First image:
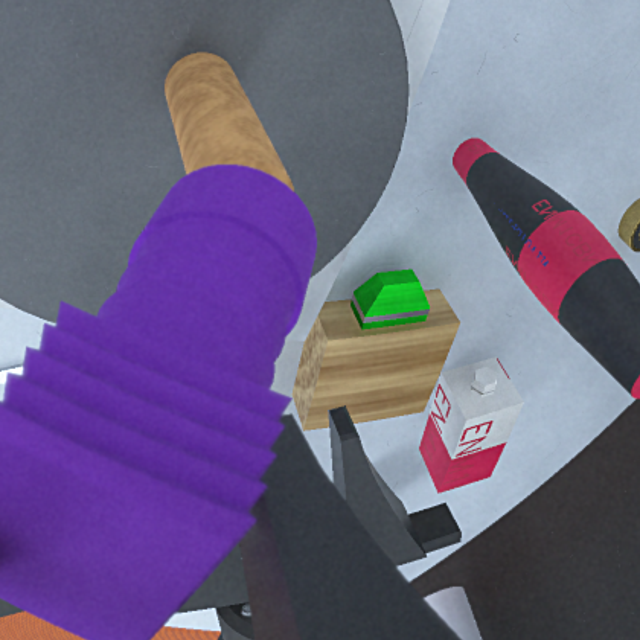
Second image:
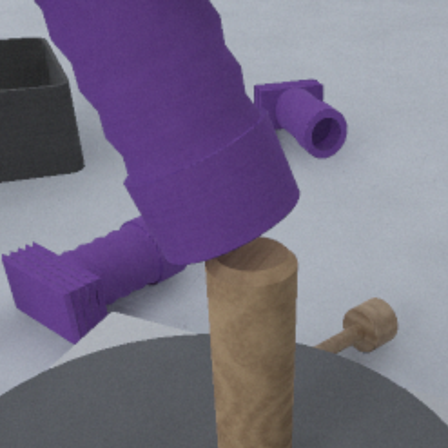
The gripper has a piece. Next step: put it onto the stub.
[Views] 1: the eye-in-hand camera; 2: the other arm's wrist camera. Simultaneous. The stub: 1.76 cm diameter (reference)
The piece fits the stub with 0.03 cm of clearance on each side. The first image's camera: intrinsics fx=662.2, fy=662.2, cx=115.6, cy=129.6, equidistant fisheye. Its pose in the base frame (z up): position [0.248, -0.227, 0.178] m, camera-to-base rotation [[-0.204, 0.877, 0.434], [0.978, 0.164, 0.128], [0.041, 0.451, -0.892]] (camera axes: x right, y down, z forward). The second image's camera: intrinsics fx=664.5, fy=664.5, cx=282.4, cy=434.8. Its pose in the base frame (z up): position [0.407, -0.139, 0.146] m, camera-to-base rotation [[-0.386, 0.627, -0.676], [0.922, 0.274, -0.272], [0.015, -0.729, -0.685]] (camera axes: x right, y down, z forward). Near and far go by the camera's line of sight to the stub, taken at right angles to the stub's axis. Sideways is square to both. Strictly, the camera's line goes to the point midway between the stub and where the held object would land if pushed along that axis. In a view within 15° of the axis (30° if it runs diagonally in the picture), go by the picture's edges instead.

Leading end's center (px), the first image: (236, 236)
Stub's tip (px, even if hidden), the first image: (248, 210)
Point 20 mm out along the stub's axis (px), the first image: (276, 285)
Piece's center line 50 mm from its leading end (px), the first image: (122, 476)
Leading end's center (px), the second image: (232, 224)
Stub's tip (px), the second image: (251, 252)
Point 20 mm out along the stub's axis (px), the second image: (249, 142)
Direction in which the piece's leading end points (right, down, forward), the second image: [0.40, 0.73, 0.56]
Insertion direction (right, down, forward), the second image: [-0.01, 0.73, 0.68]
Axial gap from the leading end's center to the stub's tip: 6 mm
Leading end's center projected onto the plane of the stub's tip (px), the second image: (233, 253)
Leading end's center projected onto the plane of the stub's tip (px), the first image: (229, 216)
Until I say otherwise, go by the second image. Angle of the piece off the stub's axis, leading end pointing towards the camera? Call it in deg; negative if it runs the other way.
7
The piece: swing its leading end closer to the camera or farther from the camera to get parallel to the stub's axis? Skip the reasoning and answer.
Farther
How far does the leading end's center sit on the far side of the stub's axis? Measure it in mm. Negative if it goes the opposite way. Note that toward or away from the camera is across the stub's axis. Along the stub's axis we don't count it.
0
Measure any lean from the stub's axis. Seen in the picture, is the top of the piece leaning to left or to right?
left
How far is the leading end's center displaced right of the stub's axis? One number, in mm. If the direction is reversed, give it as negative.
-3
